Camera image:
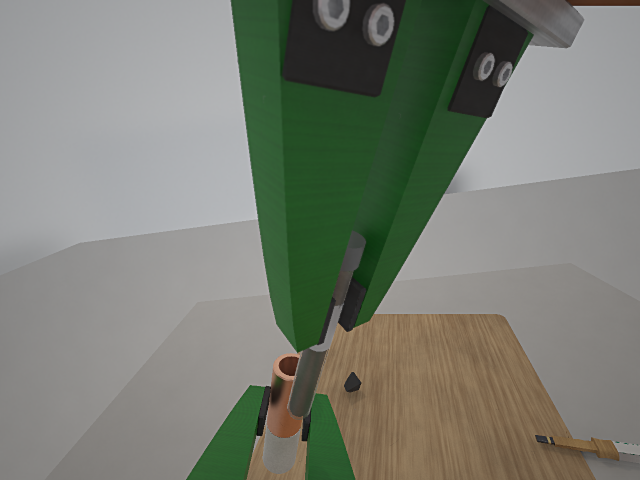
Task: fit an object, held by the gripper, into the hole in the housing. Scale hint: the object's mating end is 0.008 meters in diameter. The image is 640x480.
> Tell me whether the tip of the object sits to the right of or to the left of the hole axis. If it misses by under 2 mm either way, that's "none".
right
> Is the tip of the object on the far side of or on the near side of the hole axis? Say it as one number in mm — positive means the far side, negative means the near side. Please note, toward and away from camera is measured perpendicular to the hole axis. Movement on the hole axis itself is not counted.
-22.0
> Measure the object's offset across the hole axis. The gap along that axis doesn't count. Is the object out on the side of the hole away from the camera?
No
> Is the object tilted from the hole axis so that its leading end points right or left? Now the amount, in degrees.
left, 3.7 degrees
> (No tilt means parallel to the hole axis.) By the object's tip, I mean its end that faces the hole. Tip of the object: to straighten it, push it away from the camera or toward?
Toward
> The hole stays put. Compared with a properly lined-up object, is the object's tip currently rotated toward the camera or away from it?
The tip is rotated 8.4° away from the camera.
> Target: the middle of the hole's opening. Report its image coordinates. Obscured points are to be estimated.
x=292, y=365
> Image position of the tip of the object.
x=298, y=409
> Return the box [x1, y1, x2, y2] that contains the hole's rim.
[278, 356, 305, 376]
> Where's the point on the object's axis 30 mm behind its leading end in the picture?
x=315, y=349
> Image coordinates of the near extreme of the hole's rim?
x=290, y=375
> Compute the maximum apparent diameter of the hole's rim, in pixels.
27 px
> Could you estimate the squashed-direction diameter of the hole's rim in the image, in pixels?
20 px
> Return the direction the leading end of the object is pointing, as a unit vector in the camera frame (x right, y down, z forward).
[-0.20, 0.86, 0.48]
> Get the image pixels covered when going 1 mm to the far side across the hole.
1.8
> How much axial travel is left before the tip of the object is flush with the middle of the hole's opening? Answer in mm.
2.1 mm
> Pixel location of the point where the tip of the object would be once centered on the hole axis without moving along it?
x=292, y=361
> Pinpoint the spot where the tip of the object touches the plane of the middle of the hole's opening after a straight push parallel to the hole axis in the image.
x=297, y=413
